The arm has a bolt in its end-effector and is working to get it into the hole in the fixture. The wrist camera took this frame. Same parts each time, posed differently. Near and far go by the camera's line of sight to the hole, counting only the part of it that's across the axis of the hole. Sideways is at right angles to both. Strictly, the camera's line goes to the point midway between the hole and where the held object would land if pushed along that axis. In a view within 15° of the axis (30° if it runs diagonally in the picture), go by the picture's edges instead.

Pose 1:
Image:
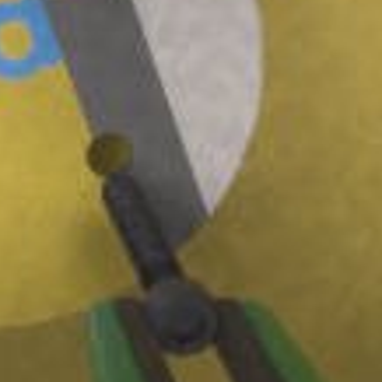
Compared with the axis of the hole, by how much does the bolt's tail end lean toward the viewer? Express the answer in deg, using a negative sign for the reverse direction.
0
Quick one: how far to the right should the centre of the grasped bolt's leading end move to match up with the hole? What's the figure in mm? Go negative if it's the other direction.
0.7
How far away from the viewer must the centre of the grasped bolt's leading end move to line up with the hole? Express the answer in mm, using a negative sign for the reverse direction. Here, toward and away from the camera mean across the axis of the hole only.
-1.5
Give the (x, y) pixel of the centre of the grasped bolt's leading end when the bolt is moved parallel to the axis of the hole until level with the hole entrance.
(109, 169)

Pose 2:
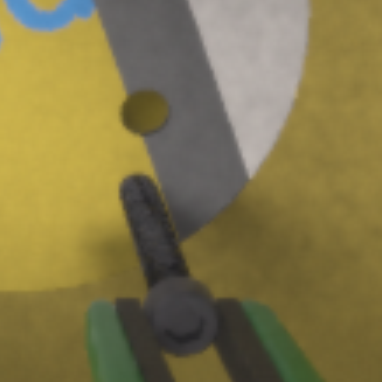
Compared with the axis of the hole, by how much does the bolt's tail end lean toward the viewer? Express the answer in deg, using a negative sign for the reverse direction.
0
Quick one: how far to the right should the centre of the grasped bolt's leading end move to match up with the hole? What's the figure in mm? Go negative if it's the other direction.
3.4
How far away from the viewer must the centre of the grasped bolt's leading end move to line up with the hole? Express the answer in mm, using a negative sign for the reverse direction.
-7.5
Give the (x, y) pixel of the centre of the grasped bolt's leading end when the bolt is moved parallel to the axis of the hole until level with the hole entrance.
(137, 189)

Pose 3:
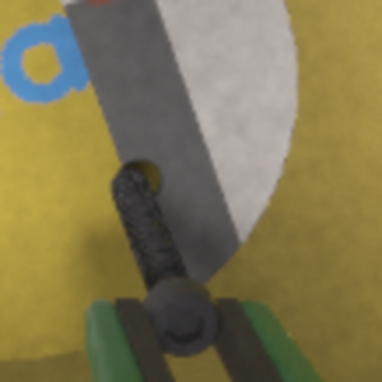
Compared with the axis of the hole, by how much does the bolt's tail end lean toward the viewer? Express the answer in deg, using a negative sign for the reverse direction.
-1
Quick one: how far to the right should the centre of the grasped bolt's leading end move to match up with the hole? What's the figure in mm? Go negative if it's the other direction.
1.1
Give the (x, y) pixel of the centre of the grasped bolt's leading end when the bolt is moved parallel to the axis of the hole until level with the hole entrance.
(127, 184)

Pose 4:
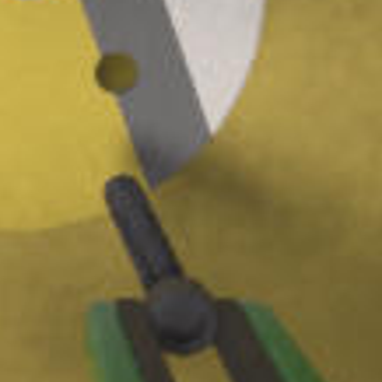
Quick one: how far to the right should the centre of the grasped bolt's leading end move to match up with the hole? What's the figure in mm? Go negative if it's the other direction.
0.8
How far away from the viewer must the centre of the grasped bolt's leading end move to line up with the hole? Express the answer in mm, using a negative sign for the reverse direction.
-5.6
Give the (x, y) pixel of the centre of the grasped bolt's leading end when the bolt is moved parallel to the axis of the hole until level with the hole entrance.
(114, 121)

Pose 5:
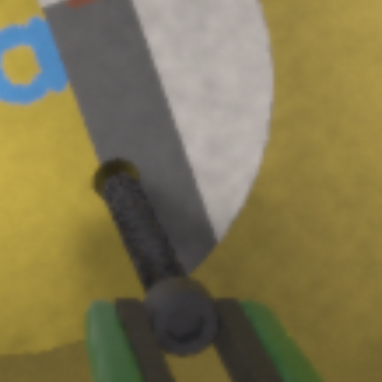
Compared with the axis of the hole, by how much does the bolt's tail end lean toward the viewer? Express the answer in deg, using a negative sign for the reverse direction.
0
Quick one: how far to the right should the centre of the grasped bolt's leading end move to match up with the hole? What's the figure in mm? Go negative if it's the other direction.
0.0
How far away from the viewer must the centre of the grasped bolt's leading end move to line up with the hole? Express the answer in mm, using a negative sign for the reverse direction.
0.0
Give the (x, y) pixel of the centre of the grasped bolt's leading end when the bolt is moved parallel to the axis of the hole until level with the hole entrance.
(116, 181)

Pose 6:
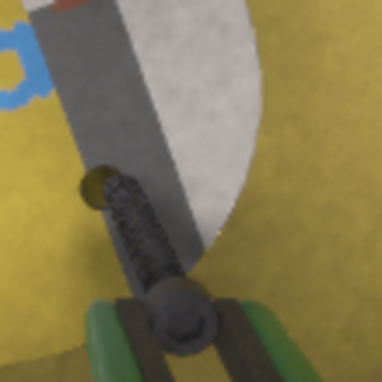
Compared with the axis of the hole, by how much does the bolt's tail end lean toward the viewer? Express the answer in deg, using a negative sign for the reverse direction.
-1
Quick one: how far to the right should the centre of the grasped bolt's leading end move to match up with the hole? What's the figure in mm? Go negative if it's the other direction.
-1.5
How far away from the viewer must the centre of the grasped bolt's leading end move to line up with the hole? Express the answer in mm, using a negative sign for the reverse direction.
-0.8
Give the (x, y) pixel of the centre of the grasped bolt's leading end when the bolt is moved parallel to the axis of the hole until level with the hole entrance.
(120, 188)
